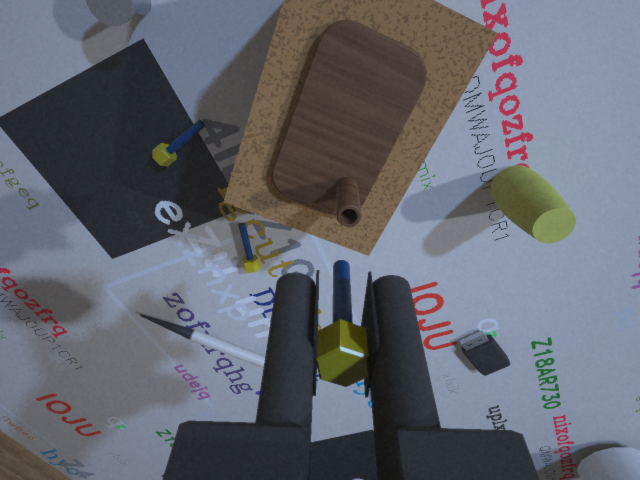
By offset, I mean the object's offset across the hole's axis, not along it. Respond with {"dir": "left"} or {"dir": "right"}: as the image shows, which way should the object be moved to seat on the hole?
{"dir": "right"}

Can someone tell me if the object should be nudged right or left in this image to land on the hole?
It should be nudged right.

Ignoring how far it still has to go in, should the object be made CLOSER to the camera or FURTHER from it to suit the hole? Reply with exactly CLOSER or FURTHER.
CLOSER

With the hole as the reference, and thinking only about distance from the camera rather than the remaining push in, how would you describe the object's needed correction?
Closer to the camera
